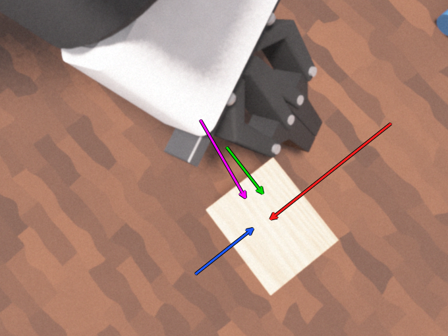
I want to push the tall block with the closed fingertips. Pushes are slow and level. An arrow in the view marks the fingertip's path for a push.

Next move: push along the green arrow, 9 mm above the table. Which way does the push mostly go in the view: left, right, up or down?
down

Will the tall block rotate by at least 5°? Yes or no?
Yes
